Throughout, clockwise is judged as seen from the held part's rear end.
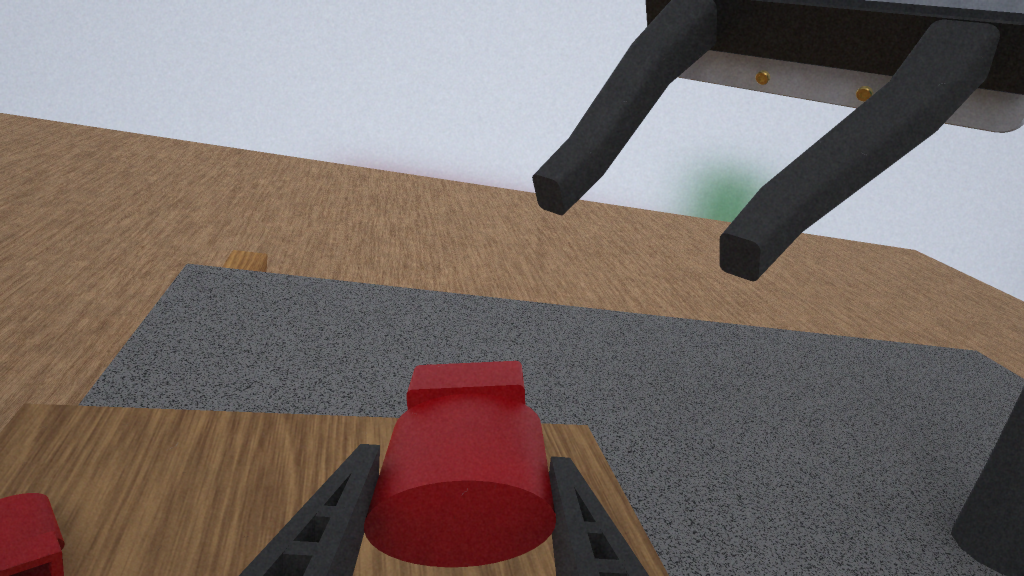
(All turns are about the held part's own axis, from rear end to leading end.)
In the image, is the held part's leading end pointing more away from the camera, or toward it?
away
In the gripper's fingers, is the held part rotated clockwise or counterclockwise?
counterclockwise
